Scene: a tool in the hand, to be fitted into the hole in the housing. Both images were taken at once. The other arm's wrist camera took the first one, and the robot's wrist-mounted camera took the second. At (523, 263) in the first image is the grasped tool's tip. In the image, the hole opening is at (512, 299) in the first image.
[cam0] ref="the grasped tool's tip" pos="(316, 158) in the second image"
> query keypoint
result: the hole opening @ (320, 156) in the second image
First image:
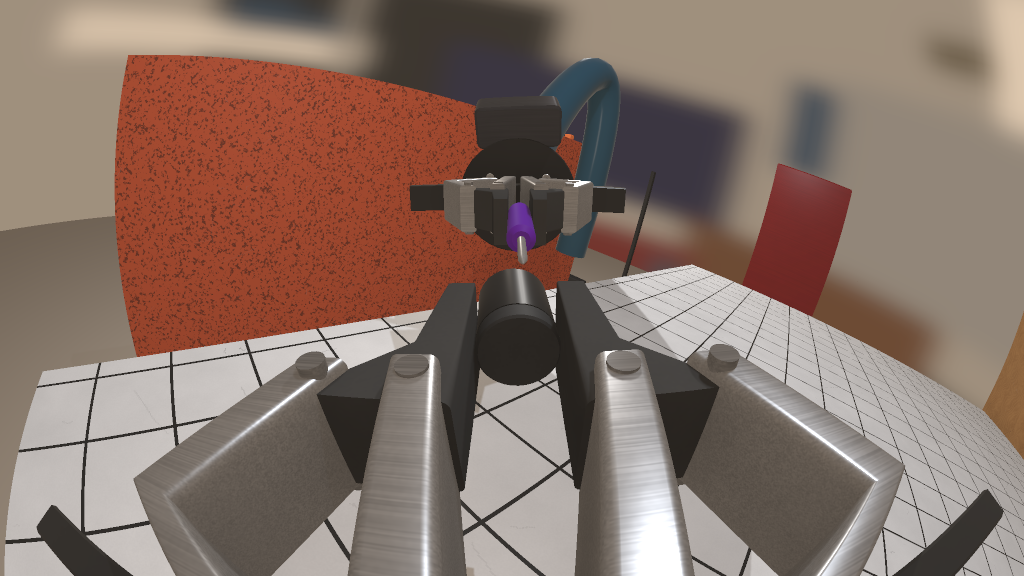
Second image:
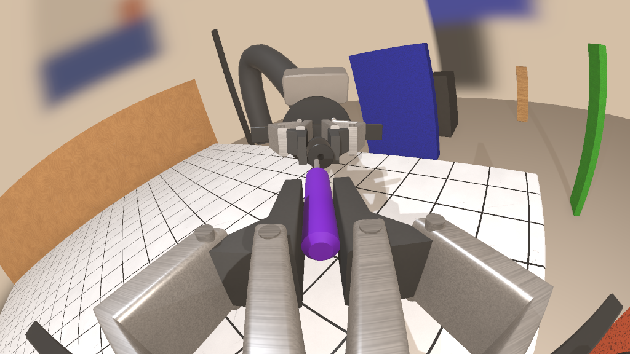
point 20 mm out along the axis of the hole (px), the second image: (323, 167)
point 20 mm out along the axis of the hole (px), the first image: (509, 270)
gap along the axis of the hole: 15.6 mm
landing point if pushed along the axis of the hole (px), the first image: (527, 286)
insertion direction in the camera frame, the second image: [-0.06, -0.36, 0.93]
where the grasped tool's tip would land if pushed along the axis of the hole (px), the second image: (314, 151)
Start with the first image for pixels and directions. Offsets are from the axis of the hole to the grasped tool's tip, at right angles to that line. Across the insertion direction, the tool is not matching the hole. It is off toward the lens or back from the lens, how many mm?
Toward the lens, 3.0 mm.
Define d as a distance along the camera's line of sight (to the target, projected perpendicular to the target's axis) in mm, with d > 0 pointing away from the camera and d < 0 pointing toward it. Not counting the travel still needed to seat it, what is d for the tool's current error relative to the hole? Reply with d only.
-3.0
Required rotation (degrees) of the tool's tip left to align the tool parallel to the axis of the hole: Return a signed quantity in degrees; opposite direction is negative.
-3
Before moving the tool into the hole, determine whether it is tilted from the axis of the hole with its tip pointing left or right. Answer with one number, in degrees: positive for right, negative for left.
-3
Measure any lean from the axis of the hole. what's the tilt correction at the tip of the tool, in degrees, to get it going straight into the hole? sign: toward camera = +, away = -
-2°
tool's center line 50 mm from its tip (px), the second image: (318, 203)
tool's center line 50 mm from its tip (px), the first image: (520, 224)
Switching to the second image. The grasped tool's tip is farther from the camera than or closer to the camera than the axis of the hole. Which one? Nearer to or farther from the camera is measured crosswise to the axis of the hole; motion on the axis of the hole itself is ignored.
closer
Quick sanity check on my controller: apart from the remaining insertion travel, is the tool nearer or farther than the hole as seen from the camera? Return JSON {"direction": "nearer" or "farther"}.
{"direction": "nearer"}
